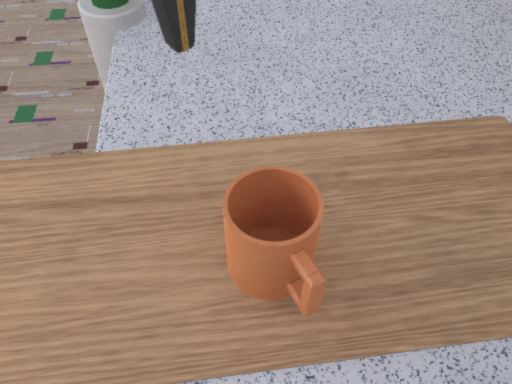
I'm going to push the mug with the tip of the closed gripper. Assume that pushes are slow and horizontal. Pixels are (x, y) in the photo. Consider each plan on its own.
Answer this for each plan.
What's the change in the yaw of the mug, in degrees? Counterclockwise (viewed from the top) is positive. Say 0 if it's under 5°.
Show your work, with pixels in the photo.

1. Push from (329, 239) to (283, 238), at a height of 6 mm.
Center of mass: (275, 244)
Looking along the push, its line passes 26 mm right of the center of mass.
Pushing on the right turns it counterclockwise.
Answer: 34

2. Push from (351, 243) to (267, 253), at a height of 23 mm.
Center of mass: (275, 244)
The line of the push goes through the center of mass.
That leaves almost no lever to turn it.
Answer: 0
